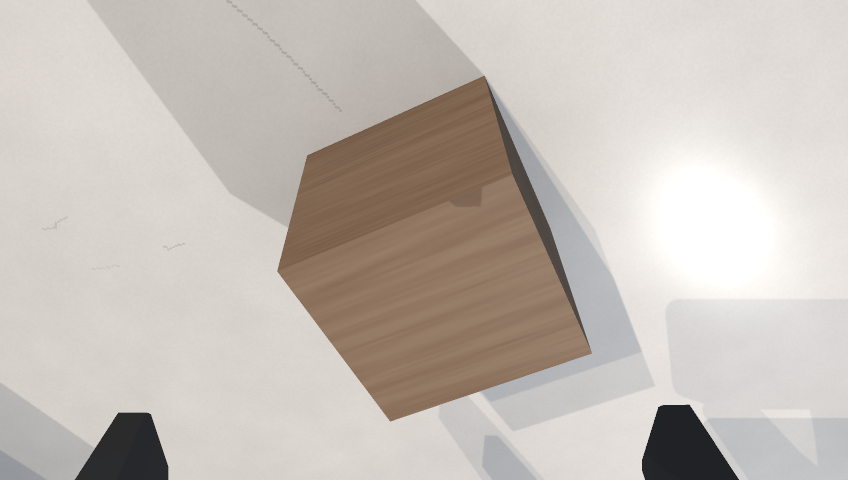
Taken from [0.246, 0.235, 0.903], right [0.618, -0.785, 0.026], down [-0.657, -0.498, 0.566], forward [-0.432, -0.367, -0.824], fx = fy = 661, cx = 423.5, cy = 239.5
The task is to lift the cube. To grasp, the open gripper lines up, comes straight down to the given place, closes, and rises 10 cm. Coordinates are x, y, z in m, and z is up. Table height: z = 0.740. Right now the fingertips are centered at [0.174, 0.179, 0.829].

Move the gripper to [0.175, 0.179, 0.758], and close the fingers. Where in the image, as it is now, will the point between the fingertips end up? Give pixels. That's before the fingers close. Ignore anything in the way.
[409, 212]

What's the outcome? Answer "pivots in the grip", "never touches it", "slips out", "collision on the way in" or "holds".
holds
